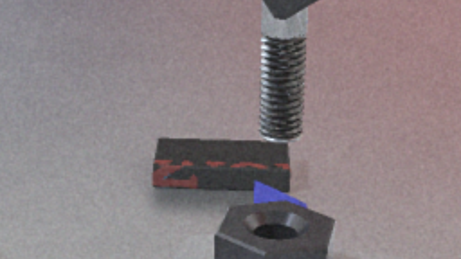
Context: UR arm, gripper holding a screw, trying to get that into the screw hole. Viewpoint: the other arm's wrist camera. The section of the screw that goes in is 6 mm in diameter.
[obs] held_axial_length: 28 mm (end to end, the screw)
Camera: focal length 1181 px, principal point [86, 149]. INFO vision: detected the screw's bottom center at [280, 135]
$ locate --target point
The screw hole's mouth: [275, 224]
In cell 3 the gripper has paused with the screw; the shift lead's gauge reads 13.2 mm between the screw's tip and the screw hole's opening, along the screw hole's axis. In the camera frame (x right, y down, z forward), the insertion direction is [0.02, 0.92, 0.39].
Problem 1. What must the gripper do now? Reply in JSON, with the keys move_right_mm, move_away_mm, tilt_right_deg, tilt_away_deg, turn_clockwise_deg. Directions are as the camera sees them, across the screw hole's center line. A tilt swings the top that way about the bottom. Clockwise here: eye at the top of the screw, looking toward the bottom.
{"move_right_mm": -0.1, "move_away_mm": 0.0, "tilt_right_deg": 1, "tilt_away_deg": -1, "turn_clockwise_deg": 0}
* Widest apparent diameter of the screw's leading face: 44 px
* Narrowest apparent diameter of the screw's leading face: 16 px
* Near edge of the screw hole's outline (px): [275, 234]
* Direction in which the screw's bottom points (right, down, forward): [0.03, 0.93, 0.37]
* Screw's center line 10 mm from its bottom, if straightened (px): [284, 64]
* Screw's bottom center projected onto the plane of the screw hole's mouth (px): [276, 224]
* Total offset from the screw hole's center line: 0.0 cm
